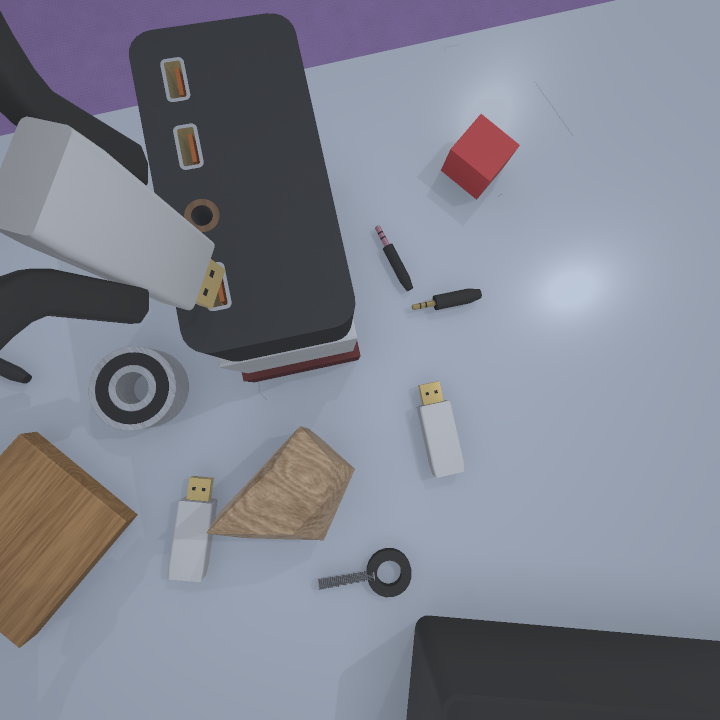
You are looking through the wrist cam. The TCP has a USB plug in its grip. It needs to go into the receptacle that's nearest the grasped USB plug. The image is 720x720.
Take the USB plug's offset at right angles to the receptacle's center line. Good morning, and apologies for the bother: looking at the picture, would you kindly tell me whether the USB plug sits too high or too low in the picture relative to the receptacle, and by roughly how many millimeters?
Too low, by 3 mm
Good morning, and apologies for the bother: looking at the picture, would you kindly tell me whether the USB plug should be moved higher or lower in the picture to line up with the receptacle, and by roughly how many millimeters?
Higher, by 3 mm
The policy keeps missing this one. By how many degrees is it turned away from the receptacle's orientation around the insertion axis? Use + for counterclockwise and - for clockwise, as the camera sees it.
-29°
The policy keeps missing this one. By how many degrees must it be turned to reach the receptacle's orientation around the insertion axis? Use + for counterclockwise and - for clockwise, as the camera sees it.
29°
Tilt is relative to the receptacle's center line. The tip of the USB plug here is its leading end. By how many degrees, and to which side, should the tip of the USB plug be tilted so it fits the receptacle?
10° to the left
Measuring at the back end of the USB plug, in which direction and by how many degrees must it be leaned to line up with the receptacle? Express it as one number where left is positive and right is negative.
-10°
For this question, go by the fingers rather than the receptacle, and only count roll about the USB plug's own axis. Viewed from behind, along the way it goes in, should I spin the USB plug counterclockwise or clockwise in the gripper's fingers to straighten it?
counterclockwise
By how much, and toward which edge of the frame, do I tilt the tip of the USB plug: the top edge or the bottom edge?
2° toward the top edge
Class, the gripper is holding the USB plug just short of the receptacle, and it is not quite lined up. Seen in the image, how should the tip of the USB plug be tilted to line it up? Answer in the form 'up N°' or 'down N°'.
up 2°
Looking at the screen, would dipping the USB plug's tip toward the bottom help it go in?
No
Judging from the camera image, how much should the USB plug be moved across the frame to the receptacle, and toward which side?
2 mm toward the left
